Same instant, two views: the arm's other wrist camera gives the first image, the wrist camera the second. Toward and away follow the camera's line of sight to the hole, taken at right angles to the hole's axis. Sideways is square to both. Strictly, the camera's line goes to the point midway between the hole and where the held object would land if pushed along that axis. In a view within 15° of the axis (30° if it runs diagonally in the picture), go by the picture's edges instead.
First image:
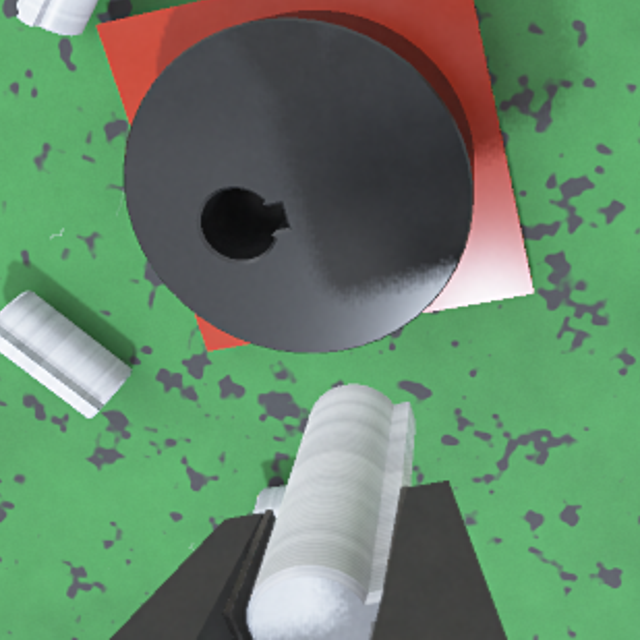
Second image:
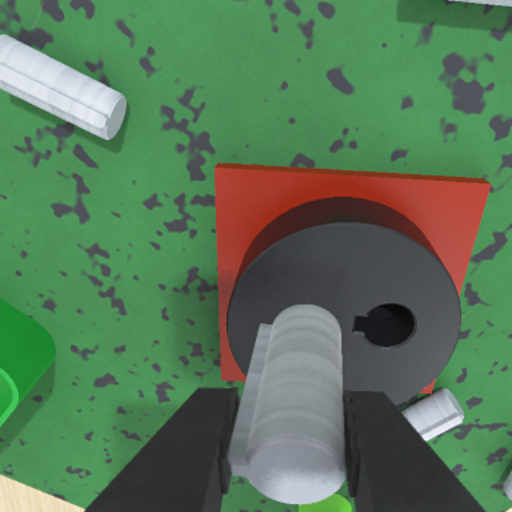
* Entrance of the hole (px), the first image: (237, 226)
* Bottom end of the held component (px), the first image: (355, 422)
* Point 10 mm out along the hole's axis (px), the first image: (222, 242)
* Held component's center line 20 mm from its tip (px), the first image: (337, 503)
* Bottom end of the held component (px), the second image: (306, 331)
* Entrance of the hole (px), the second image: (388, 327)
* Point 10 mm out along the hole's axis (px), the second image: (393, 343)
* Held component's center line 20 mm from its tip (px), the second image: (301, 388)
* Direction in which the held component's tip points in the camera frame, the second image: [0.09, -0.51, 0.86]
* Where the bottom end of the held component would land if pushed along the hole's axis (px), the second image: (306, 253)
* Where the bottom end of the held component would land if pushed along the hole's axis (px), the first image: (388, 301)
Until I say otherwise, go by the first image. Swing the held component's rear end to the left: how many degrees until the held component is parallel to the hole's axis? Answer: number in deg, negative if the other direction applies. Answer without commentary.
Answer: 1.5
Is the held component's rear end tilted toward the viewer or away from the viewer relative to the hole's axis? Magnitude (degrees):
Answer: Toward, 2.2°
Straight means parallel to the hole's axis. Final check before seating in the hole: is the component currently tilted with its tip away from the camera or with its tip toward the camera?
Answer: It is tilted with its tip 2.2° away from the camera.
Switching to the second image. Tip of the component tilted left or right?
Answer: Right
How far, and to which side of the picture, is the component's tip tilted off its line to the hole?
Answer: 2.7° to the right
